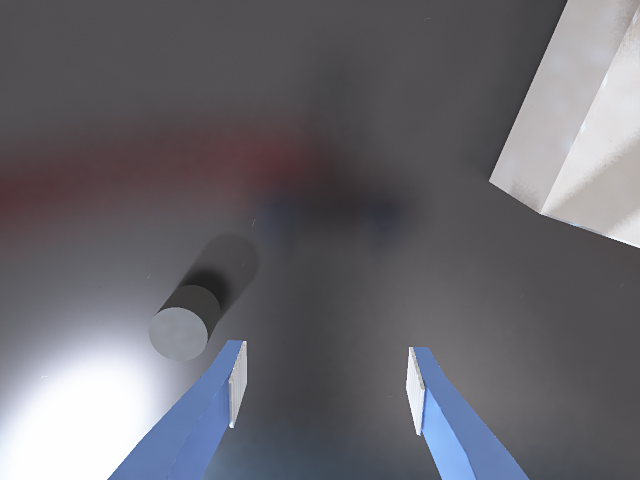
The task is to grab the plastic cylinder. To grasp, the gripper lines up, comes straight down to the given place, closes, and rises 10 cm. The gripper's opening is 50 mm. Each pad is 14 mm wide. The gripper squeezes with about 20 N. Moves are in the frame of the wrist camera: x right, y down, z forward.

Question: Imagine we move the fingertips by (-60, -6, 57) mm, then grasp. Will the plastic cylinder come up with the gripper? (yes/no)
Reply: yes

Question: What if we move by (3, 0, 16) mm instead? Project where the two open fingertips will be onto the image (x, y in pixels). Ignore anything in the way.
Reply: (262, 350) and (408, 355)

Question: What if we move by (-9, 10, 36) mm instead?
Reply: (235, 364) and (366, 369)

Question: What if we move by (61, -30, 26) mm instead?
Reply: (425, 263) and (564, 267)

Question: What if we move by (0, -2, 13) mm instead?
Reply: (252, 346) and (401, 352)

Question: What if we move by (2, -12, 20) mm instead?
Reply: (259, 312) and (402, 317)

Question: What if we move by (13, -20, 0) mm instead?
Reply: (287, 298) and (448, 303)

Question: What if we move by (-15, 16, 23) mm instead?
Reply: (215, 391) and (355, 396)
